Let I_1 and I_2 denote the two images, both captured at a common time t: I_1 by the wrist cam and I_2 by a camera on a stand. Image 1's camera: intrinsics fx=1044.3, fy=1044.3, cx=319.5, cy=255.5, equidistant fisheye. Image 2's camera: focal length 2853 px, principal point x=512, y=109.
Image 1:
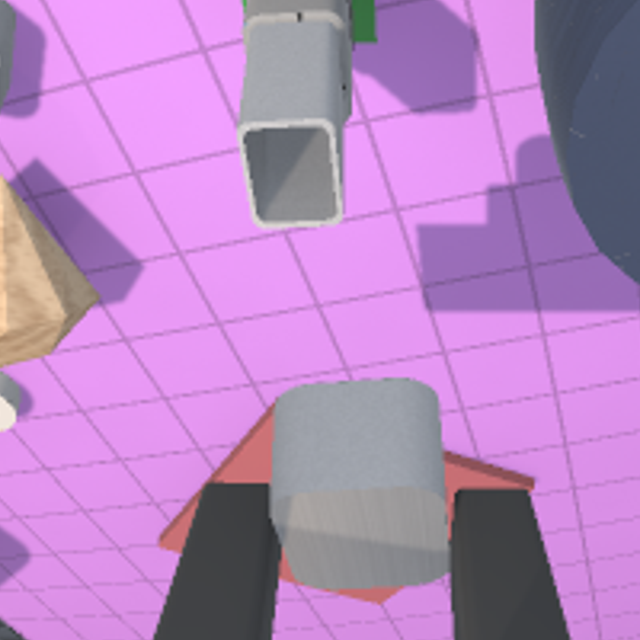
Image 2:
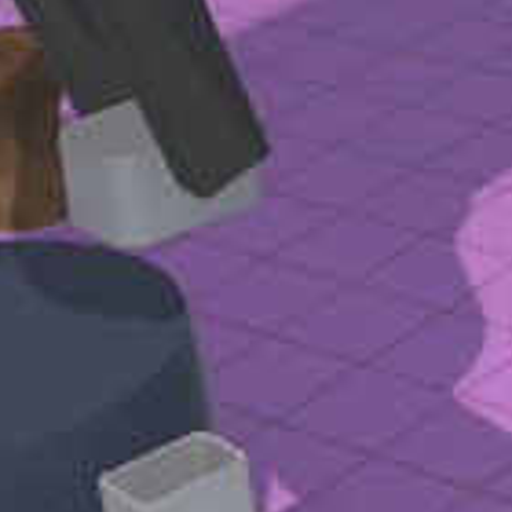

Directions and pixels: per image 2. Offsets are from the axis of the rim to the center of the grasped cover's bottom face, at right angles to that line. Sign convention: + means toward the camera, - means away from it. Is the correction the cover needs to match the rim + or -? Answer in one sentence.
The correction is +.
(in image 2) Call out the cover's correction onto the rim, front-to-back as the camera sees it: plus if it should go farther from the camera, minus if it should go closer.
-12 mm
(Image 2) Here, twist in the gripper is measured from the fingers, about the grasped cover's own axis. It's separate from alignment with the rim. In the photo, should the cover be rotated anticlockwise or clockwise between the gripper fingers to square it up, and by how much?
It should be rotated 6° clockwise between the fingers.
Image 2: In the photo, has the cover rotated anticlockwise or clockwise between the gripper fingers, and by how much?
It has rotated 6° anticlockwise between the fingers.
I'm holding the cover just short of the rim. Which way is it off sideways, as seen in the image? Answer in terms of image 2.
Right.
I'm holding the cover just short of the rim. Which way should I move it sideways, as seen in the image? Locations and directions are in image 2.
Left.
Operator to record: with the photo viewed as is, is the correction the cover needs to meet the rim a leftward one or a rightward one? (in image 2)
Leftward
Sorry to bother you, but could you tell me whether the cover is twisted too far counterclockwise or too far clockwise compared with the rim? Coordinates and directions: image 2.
Counterclockwise
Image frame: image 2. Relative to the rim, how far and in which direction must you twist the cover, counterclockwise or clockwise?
Twist it 3° clockwise.
